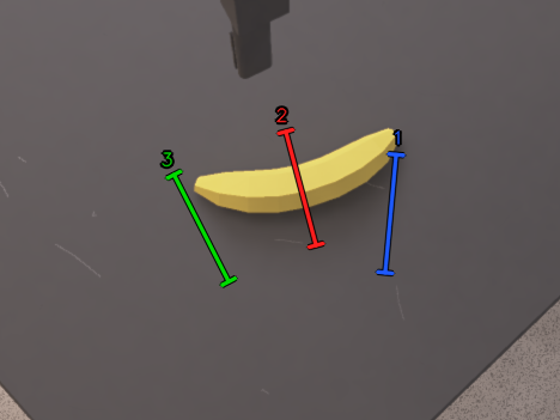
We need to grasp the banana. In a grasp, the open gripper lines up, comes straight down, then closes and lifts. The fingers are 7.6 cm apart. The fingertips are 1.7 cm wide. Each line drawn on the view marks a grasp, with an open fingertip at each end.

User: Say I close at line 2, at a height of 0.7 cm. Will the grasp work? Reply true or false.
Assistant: true
